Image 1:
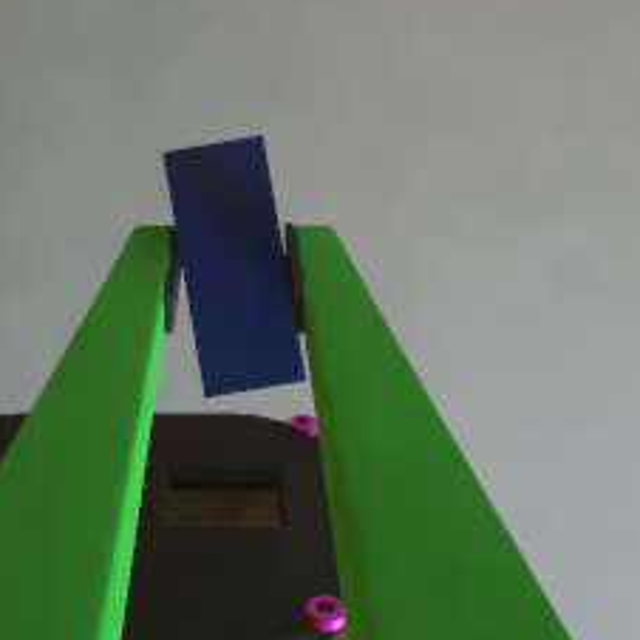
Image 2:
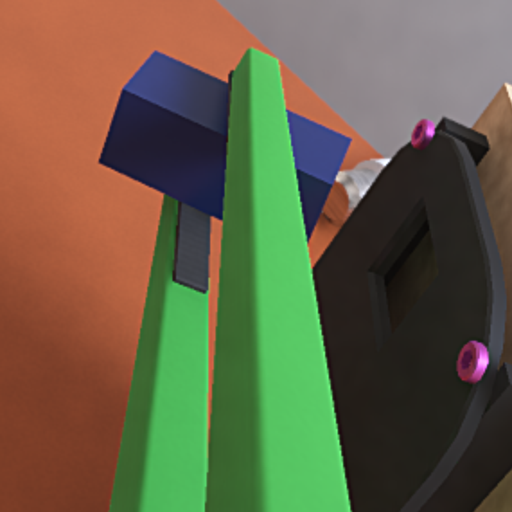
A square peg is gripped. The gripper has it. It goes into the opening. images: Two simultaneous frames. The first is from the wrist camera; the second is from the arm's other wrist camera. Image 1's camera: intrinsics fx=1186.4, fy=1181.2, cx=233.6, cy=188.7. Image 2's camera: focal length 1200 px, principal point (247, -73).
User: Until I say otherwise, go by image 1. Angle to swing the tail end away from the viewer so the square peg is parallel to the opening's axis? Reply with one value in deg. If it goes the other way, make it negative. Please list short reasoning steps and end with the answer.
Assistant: If it were straight, the square peg would be seen about 65° from end-on
It's seen about 83° from end-on
Its tail end leans 83 - 65 = 18° away from the viewer, so its tip points toward the viewer
Answer: -18

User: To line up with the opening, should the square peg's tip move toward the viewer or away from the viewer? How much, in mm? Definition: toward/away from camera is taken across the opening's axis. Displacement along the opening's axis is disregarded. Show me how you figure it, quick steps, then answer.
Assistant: Image 1: tip at (255, 383), opening at (222, 493)
Image 2: tip at (327, 197), opening at (400, 272)
Let g be the gap along the axis, d the offset away from image 1's camera, and s the offset to the right in image 1
s ≈ 4.0 mm
In image 1 it looks 12.7 mm out along the axis: 0.87 g + 0.5 d - 0.01 s = 12.7
In image 2 it looks -5.1 mm across the axis (down is positive): -0.59 d - 0.81 s = -5.1
Solving: g = 12.8 mm, d = 3.2 mm
Answer: 3.2 mm toward

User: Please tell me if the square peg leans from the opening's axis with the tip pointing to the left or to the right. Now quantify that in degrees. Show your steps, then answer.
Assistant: Tip at (255, 383)
20 mm back along its center line: (227, 217)
If it were straight, that would be at (256, 222)
The difference has a component of 29.6 px to the left
At about 8.57 px/mm, that's 29.6 / 8.57 = 3.5 mm
Its tail end leans asin(3.5 / 20) = 10° that way, so its tip points to the right
Answer: 10° right
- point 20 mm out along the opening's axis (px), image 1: (221, 337)
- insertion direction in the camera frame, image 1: [0.00, 0.96, 0.26]
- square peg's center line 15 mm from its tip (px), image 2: (220, 148)
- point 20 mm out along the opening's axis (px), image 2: (263, 214)
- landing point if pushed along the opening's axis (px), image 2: (413, 234)
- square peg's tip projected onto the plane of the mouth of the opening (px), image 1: (255, 480)

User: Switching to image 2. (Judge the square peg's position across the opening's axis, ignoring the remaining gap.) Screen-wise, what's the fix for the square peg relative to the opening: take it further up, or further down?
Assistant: Take it further down on the screen.

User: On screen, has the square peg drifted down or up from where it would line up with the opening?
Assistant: Up
